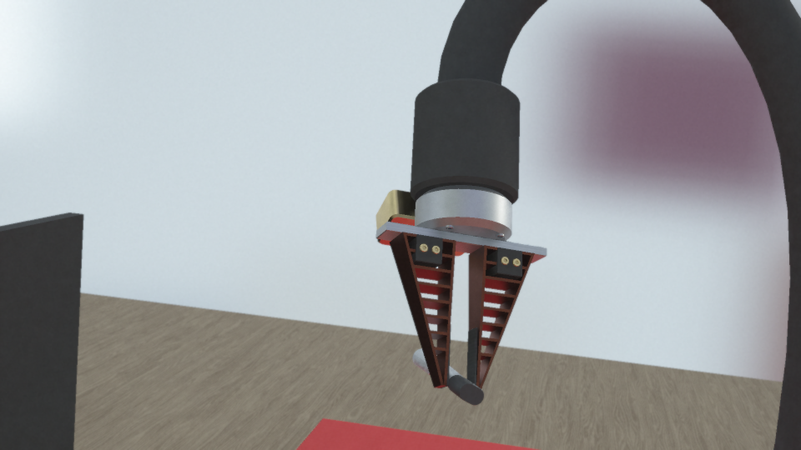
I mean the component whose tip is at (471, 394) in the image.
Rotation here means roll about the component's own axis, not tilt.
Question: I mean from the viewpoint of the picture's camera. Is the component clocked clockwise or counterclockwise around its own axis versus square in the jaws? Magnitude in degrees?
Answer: Clockwise, 20.3 degrees

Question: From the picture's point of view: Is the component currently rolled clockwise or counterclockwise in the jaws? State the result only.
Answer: Clockwise

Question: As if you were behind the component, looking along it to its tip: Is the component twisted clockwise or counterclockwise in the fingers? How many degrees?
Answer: Counterclockwise, 20.3 degrees

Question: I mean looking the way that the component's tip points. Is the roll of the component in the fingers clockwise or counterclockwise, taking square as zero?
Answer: Counterclockwise
